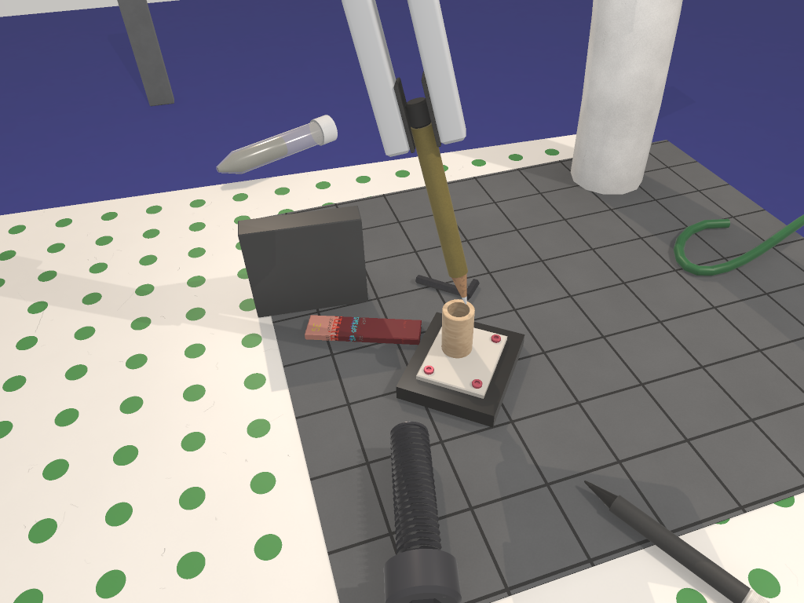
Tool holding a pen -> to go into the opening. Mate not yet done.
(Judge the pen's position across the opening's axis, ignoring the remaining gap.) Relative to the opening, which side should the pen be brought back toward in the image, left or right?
Left
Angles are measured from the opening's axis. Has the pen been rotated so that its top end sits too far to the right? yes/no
no
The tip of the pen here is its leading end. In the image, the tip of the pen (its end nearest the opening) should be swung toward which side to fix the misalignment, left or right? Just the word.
left
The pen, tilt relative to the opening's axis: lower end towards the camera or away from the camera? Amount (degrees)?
towards, 7 degrees
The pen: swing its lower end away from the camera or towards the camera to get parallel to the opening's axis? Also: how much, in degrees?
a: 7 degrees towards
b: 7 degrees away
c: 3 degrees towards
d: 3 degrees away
b
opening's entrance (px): (458, 309)
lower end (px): (465, 303)
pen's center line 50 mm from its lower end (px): (445, 222)
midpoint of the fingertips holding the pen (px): (426, 144)
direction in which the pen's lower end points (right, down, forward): [0.26, 0.81, 0.53]
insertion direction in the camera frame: [0.03, 0.75, 0.66]
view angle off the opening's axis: 48 degrees
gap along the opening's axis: 4 mm
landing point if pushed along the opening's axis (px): (465, 309)
